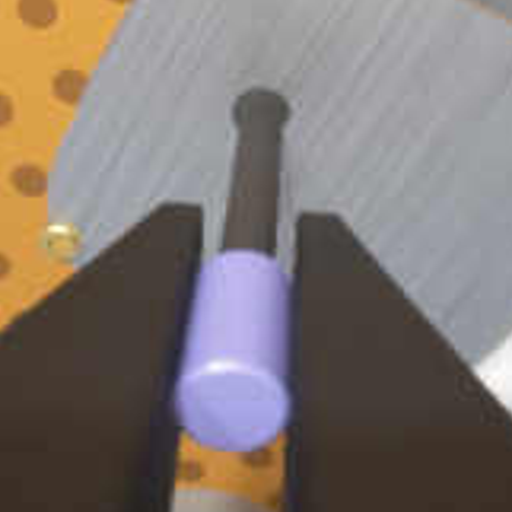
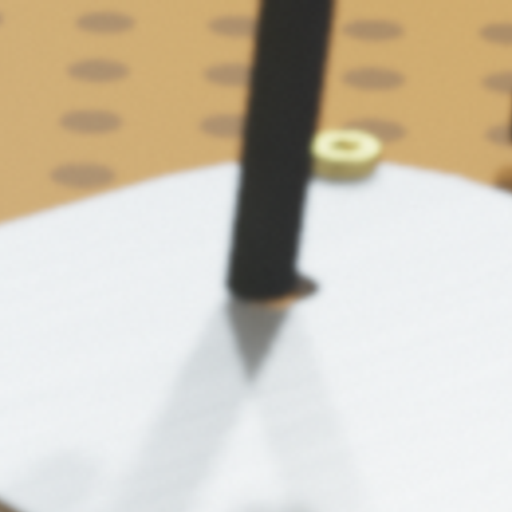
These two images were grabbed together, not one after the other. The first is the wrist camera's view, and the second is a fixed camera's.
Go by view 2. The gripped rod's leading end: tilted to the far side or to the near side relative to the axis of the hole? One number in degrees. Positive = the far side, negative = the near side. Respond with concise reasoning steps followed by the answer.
Leading end at [258, 293]
10 mm back along its center line: [278, 147]
If it were straight, that would be at [271, 151]
The difference has a component of 5.8 px to the far side
At about 5.98 px/mm, that's 5.8 / 5.98 = 1.0 mm
Its back end leans asin(1.0 / 10) = 6° that way, so its leading end points to the near side
Answer: -6

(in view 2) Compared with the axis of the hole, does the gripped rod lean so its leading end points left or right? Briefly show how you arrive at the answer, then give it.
Leading end at [258, 293]
10 mm back along its center line: [278, 147]
If it were straight, that would be at [271, 151]
The difference has a component of 6.3 px right
At about 15.82 px/mm, that's 6.3 / 15.82 = 0.4 mm
Its back end leans asin(0.4 / 10) = 2° that way, so its leading end points left
Answer: left

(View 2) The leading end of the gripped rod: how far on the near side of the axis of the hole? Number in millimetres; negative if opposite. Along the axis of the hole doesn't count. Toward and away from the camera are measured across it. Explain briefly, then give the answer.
View 2: leading end at [258, 293], hole at [271, 285]
View 1: leading end at [260, 133], hole at [261, 114]
Let g be the gap along the axis, d the offset away from view 2's camera, and s the offset to the right in view 2
s ≈ -0.8 mm
In view 2 it looks -0.6 mm out along the axis: 0.91 g + 0.41 d = -0.6
In view 1 it looks 2.3 mm out along the axis: 0.46 g - 0.81 d - 0.36 s = 2.3
Solving: g = 0.4 mm, d = -2.3 mm
Answer: 2.3

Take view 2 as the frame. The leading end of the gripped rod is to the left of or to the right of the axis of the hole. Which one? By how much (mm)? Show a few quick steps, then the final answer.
Leading end at [258, 293], hole at [271, 285]
Gap along the axis ≈ 0.4 mm
Pushed straight in, it lands at [258, 299]
Its miss has a component of 12.6 px left
Scale that way ≈ 15.44 px/mm
Offset = 12.6 / 15.44 = 0.8 mm
Answer: left, 0.8 mm

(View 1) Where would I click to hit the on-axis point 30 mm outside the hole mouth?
[245, 268]

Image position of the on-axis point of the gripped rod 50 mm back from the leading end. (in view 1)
[232, 393]

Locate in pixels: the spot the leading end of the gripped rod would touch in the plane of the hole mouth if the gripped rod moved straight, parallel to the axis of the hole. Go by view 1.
[260, 132]
